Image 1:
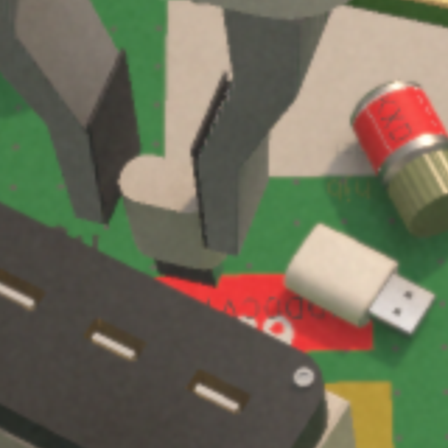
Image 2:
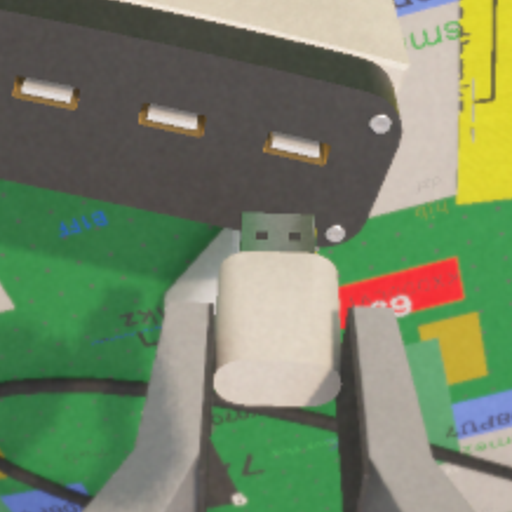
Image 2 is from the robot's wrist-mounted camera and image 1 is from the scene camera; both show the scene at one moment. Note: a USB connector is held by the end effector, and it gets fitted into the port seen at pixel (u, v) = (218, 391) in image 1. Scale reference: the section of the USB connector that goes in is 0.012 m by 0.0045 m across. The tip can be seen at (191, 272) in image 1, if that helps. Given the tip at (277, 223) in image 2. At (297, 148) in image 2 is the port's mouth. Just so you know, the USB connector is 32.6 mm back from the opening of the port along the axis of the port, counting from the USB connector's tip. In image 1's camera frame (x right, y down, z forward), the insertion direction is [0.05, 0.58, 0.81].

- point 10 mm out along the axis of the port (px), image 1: (213, 367)
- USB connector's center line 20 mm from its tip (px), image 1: (177, 221)
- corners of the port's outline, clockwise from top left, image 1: (199, 368), (252, 395), (238, 415), (185, 388)
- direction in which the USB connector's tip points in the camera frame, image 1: [0.06, 0.55, 0.83]
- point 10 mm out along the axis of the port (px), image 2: (298, 178)
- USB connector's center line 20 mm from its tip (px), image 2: (277, 311)
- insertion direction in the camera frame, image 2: [0.13, -0.65, 0.75]
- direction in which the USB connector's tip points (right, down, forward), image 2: [0.13, -0.68, 0.72]
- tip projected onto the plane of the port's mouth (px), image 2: (275, 115)
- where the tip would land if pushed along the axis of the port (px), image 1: (209, 354)
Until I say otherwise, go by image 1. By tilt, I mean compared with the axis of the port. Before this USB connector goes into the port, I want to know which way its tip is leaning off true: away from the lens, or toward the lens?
Away from the lens
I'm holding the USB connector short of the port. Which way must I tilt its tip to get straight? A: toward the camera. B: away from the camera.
A
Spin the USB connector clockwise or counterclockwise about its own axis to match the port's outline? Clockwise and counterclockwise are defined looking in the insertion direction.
clockwise
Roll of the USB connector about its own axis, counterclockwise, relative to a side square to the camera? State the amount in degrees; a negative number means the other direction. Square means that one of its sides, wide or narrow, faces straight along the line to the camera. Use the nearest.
-32
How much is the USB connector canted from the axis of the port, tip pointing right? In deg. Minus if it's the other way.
+1
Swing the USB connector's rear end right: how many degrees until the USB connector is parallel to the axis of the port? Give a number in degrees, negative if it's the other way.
+1
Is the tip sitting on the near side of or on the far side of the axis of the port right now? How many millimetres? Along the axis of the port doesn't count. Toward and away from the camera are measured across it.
8.8 mm to the far side
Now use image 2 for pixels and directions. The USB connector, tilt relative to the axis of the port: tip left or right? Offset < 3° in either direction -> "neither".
neither
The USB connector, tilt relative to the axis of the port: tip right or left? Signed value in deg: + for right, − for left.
0
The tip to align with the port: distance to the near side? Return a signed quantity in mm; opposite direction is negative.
-7.8
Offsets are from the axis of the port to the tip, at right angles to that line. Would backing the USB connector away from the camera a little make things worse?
No
